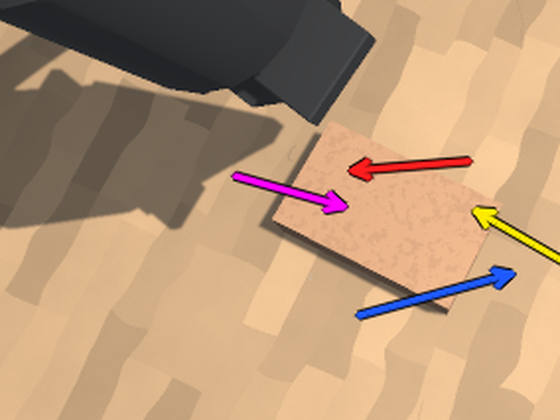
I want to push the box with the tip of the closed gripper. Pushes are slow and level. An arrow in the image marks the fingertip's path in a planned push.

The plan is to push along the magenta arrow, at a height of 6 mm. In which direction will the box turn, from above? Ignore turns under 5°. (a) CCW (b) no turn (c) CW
b

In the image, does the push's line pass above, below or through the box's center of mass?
Through it

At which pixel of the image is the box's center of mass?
[389, 218]

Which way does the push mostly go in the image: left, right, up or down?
right

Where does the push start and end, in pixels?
From [235, 176] to [343, 206]
